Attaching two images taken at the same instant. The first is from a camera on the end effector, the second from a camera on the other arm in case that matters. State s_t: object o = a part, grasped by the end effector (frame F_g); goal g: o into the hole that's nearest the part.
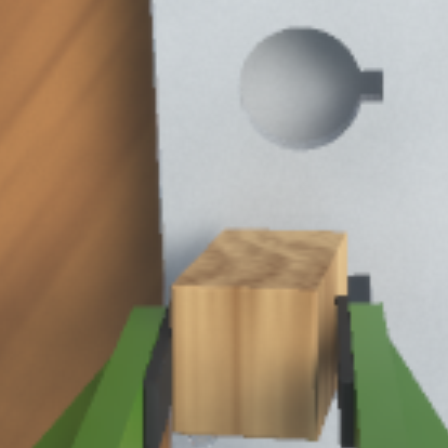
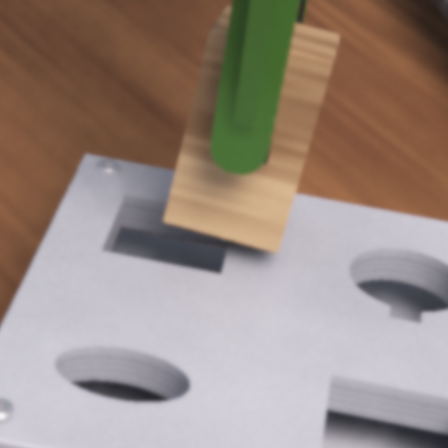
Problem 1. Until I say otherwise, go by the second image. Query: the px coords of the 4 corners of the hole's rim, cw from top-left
[124, 195], [236, 216], [221, 274], [101, 250]

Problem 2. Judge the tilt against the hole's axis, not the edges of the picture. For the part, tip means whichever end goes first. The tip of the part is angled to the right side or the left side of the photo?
It is angled to the left side.

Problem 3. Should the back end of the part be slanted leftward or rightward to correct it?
It should be slanted leftward.

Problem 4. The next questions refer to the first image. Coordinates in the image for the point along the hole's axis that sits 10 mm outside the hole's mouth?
[309, 364]

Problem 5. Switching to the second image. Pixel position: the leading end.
[227, 219]

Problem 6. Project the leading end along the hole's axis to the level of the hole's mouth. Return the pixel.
[224, 233]

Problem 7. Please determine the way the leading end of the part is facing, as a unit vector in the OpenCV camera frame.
[-0.20, 0.84, 0.50]

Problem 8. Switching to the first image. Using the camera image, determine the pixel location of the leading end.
[286, 291]

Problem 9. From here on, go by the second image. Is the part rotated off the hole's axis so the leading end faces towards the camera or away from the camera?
Towards

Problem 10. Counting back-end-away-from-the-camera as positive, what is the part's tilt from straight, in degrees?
8.3 degrees

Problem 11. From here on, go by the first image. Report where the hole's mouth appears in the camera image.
[309, 338]

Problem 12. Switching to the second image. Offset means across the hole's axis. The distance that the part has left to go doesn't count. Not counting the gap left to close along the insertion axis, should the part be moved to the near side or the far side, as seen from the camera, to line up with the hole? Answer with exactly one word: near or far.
near

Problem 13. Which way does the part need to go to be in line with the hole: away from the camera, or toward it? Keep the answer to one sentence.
It needs to go toward the camera.

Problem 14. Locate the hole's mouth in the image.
[171, 233]

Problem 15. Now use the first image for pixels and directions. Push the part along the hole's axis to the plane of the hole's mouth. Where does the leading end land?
[286, 285]

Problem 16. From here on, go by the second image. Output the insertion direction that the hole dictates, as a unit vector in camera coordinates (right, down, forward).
[-0.10, 0.78, 0.62]

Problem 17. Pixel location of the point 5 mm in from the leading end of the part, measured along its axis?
[234, 192]

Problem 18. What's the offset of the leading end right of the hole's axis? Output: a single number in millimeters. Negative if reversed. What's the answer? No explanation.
9

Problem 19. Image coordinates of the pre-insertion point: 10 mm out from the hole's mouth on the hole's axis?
[178, 181]

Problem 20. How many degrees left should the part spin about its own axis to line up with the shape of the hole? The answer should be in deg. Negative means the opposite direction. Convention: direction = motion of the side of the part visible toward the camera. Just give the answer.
-1.2

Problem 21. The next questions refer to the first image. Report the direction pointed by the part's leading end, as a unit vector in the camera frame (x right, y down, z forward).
[0.14, 0.01, 0.99]

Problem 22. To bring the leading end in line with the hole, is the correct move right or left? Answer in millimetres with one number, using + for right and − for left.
4

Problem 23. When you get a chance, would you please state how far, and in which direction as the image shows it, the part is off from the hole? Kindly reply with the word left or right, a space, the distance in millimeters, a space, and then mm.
left 4 mm
